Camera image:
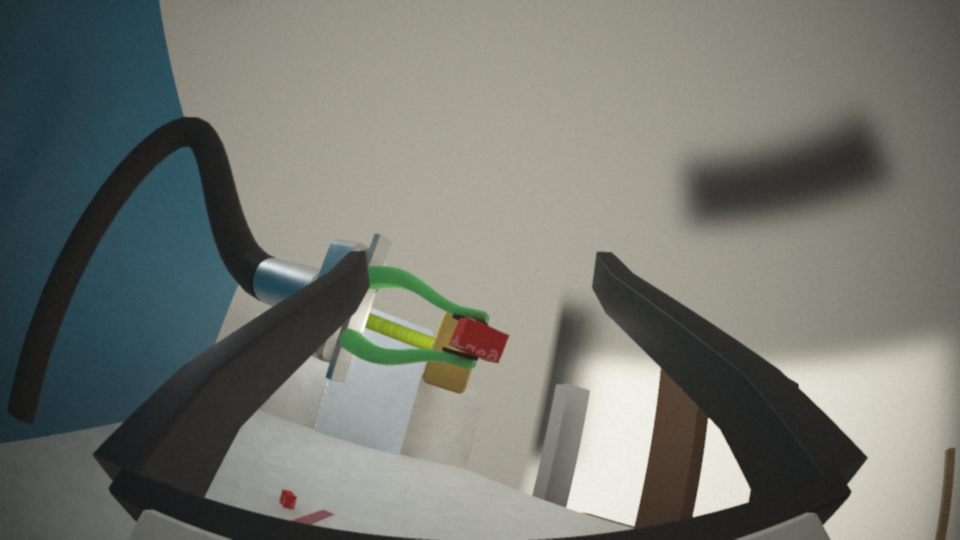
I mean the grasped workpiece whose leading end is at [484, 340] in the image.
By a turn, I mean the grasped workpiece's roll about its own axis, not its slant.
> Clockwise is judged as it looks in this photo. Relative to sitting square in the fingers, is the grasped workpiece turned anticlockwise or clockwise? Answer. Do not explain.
clockwise

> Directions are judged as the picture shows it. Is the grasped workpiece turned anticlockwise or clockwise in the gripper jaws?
clockwise

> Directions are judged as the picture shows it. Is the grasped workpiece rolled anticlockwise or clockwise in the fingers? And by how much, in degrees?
5 degrees clockwise

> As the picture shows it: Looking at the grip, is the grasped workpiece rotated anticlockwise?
no
